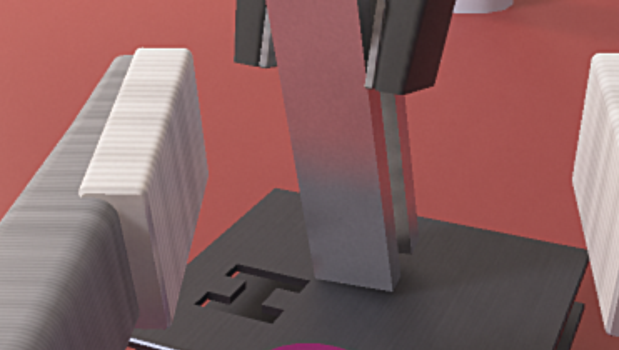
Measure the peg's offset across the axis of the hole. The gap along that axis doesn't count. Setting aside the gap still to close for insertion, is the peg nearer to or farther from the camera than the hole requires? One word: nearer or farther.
farther

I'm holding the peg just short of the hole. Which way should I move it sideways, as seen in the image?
Left.

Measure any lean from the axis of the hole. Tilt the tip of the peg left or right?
Left

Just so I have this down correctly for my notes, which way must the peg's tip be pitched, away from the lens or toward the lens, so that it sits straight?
Toward

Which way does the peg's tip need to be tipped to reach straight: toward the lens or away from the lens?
Toward the lens, by 9°.
